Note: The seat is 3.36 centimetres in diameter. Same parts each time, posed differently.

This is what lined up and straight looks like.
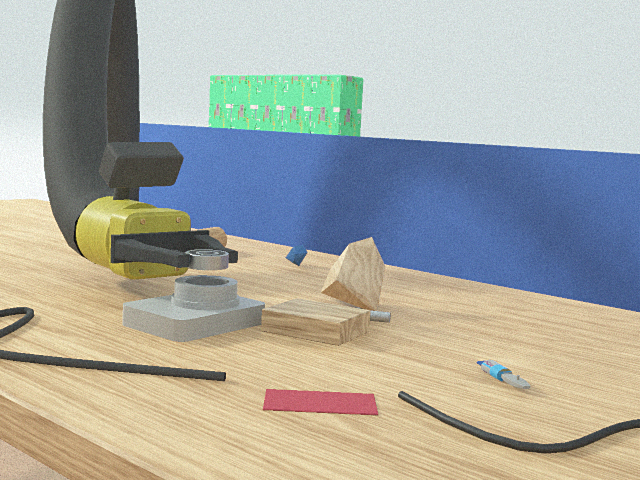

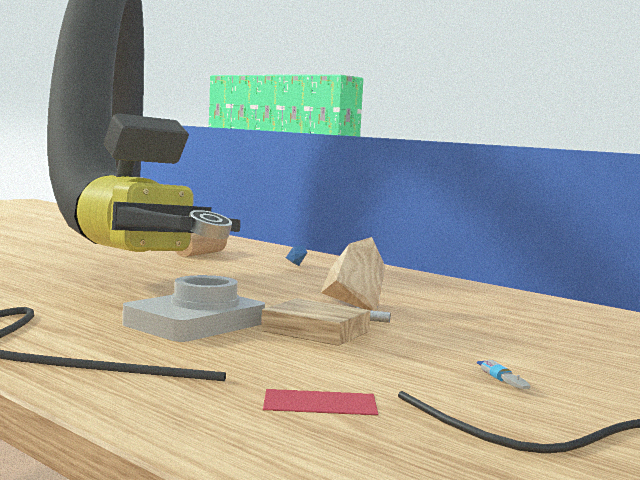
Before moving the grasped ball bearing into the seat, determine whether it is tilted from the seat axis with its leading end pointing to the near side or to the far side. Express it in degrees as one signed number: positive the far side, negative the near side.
10
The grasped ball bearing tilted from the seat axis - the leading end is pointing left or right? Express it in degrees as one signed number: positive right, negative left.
-11
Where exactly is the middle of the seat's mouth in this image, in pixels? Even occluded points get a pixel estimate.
(206, 280)
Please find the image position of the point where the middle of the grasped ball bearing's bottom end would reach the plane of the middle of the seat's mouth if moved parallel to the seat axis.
(206, 280)
